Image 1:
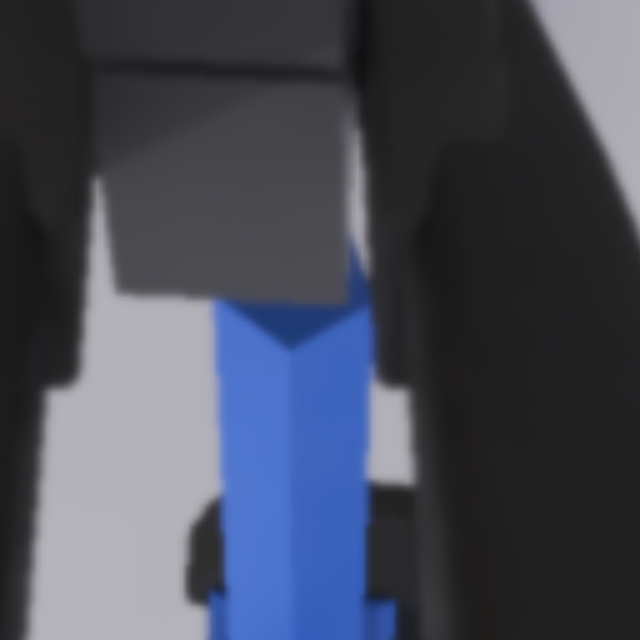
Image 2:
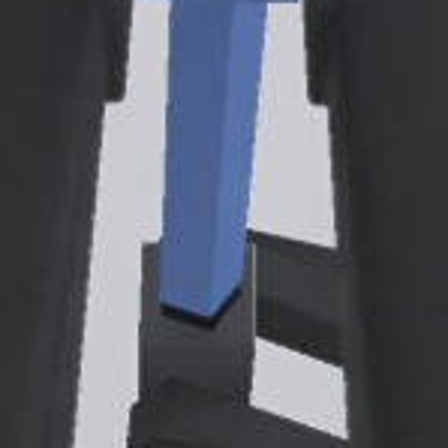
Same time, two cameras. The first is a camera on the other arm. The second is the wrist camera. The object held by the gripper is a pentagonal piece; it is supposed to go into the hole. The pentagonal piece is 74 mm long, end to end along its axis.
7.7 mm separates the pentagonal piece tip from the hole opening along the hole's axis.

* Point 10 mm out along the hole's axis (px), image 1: (246, 299)
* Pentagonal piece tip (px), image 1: (294, 275)
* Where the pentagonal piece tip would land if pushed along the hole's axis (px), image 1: (291, 197)
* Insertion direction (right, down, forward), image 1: [-0.02, -0.56, -0.83]
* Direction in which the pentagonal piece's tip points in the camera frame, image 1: [0.00, -0.56, -0.83]
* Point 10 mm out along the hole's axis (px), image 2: (200, 241)
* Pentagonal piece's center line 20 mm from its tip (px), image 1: (295, 454)
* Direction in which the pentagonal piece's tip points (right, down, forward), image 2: [-0.04, 0.66, 0.75]

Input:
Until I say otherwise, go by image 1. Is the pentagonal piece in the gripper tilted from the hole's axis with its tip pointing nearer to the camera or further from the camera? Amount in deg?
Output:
0°

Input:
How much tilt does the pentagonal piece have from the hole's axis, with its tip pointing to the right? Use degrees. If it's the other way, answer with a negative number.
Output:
1
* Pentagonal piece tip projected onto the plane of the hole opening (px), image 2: (195, 315)
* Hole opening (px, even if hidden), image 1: (239, 199)
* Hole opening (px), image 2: (198, 291)
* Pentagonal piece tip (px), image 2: (196, 277)

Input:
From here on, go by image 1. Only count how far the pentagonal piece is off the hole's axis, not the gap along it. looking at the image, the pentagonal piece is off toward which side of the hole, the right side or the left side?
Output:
the right side

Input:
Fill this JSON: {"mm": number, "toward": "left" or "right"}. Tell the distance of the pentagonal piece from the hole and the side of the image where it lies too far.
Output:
{"mm": 2.4, "toward": "right"}
